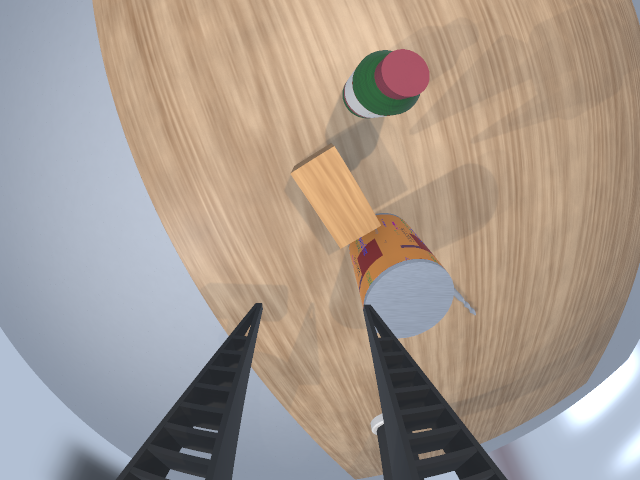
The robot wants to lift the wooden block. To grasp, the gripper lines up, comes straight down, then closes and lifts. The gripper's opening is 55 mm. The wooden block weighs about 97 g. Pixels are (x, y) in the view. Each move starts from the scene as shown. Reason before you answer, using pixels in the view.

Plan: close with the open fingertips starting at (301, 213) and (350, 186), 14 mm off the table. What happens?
Way in: a finger hits the wooden block at (357, 190).
Answer: A finger hits the wooden block on the way in.

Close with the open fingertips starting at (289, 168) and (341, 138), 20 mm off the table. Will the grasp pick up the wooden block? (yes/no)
Way in: clear.
The fingers overlap it by 26 mm from their tips.
Width at the pads: 42 mm
Once gripped, the pads press on it head-on.
Weight: about 97 g
Center of mass: (335, 193), 41 mm horizontally from the middle of where it's gripped
The pads can hold that.
Answer: yes

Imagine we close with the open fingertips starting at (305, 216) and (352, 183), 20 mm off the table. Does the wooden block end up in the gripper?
Way in: a finger hits the wooden block at (358, 185).
Answer: No.

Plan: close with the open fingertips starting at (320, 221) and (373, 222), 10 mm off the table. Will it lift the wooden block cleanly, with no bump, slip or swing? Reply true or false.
Way in: a finger hits the can at (401, 268).
Answer: false
